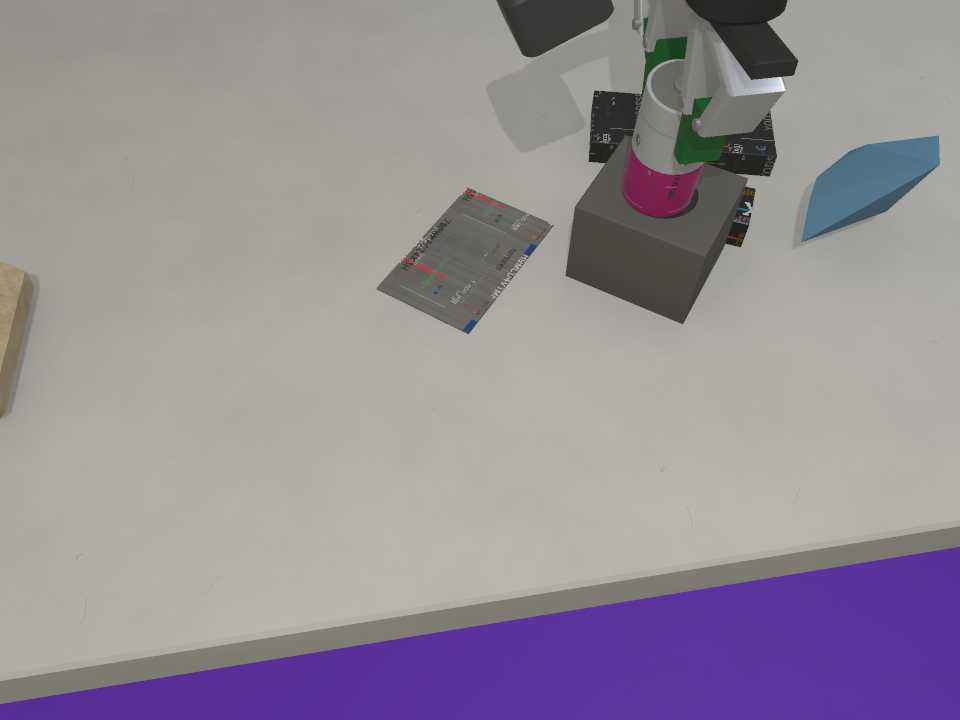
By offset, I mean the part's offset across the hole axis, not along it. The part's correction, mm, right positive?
1.9 mm
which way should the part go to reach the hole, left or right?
right
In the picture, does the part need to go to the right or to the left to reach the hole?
It needs to go to the right.
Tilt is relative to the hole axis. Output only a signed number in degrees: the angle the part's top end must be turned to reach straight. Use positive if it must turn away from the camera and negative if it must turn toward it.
6
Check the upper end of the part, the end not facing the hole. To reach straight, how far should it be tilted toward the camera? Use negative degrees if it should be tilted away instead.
-6°
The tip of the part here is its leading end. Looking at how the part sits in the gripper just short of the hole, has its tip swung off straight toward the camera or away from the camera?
Its tip has swung 6° away from the camera.
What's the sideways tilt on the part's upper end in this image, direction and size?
Right, 2°
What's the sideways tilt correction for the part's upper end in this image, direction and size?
Left, 2°
